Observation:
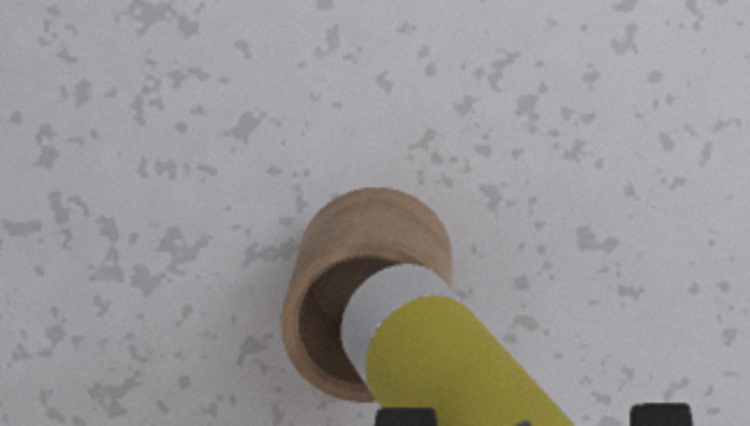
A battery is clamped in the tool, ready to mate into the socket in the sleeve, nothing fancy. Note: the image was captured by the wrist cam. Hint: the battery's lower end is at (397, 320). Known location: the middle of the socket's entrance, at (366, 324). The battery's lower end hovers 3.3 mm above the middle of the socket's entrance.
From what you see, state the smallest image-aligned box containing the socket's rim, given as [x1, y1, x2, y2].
[298, 260, 434, 386]
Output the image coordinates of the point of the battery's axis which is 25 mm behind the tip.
(472, 416)
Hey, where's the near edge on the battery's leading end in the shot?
(402, 263)
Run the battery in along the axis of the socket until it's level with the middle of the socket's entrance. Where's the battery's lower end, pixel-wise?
(398, 307)
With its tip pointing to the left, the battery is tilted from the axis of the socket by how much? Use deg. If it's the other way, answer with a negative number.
20
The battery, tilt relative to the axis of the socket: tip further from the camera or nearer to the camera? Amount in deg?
Further, 5°
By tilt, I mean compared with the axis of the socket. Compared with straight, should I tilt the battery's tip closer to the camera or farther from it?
Closer to the camera.
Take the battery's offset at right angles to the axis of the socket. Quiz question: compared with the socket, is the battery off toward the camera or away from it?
Toward it
